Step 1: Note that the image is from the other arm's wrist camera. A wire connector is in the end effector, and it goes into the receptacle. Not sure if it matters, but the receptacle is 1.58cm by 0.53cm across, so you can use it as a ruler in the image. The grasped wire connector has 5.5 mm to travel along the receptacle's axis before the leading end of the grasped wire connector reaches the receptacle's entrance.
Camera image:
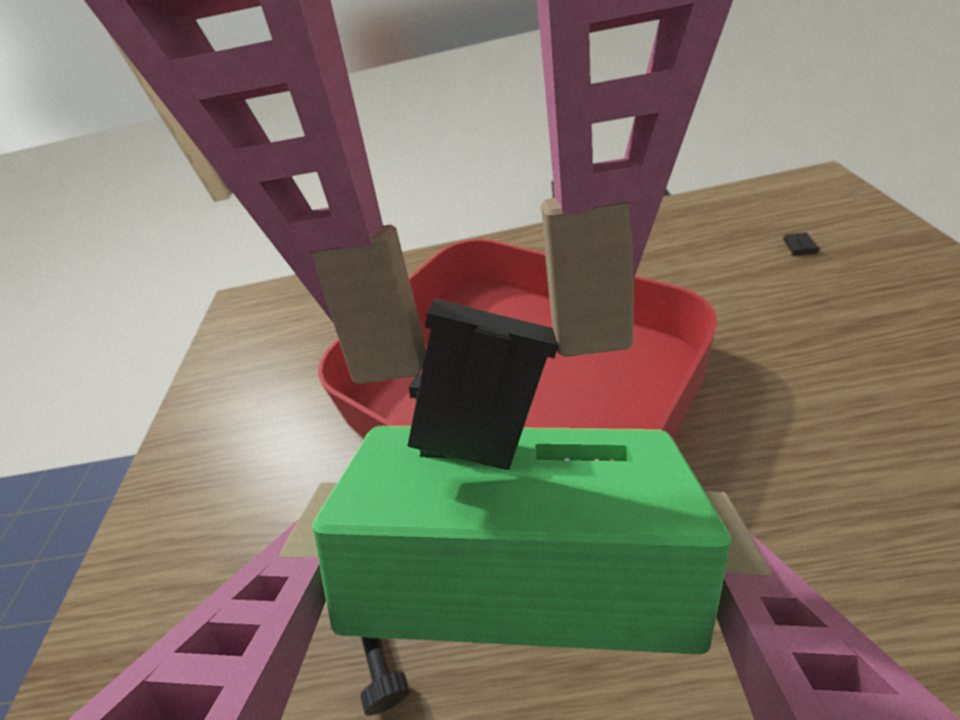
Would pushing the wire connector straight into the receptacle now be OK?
Not yet. Tilt the wire connector's tail end 15 deg left and 6 deg away from the camera, pivoting on its leading end. Move the wire connector 19.4 mm right and 9.3 mm away from the camera. Then push it straight in.

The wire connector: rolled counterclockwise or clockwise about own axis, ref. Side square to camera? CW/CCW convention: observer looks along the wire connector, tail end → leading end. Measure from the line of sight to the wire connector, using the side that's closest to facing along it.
Counterclockwise

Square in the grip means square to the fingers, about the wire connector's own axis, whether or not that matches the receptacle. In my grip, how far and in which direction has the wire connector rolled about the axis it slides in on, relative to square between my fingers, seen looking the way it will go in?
2° clockwise

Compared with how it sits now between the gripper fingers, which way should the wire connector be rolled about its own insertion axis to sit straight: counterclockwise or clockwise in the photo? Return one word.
counterclockwise

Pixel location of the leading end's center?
(459, 449)

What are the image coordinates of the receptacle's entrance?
(582, 452)

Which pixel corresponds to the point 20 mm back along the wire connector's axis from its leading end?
(491, 331)

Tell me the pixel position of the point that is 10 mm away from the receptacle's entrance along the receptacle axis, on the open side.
(585, 398)

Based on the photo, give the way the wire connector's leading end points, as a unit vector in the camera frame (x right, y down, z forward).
[-0.23, 0.86, 0.45]

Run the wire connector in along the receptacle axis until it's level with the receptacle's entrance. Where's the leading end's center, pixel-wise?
(461, 480)
